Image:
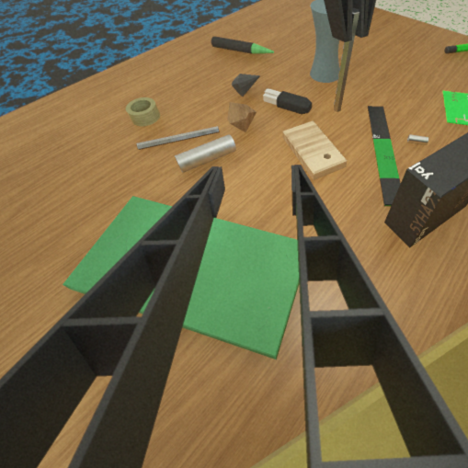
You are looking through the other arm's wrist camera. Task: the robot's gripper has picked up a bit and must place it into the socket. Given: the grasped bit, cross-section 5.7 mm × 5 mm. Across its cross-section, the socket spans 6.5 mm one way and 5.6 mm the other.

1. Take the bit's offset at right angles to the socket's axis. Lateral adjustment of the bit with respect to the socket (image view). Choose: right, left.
Left
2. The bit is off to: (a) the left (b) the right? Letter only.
b
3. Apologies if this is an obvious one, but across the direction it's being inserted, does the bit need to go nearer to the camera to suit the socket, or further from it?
nearer
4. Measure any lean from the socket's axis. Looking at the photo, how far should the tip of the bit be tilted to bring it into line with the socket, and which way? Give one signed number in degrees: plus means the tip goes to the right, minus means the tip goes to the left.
2°
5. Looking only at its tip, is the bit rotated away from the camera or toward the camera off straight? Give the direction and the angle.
Away from the camera, 5°
